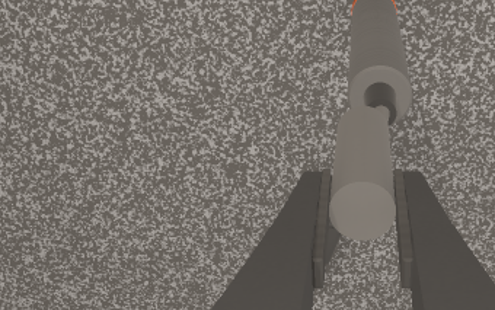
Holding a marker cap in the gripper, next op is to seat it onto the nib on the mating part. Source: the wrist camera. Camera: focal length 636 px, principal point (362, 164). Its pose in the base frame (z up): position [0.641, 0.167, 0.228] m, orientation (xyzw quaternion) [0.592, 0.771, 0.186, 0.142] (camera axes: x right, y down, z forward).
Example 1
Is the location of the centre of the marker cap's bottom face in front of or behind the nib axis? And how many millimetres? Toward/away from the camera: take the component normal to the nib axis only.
1 mm behind

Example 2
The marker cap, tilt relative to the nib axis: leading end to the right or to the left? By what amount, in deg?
0°

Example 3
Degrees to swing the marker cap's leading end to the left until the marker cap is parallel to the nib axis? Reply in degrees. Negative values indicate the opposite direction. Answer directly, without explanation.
0

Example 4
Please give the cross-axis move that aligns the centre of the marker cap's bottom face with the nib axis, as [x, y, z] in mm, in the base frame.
[-1.8, 3.6, 0.0]

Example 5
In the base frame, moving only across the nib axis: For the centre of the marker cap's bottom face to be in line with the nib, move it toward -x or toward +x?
-x

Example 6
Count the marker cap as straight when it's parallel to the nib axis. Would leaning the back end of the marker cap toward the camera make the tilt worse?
Yes

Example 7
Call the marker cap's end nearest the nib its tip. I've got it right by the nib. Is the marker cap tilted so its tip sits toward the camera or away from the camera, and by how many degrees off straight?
Tip away from the camera, 2°

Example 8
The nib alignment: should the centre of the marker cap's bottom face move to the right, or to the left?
Right

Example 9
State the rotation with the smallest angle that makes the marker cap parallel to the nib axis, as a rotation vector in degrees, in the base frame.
[-1, 2, 0]
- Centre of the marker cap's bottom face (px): (363, 129)
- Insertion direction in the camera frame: [0.00, -0.46, 0.89]
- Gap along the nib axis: 0 mm
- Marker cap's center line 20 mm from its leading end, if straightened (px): (363, 173)
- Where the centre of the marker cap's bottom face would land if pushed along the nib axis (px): (363, 128)
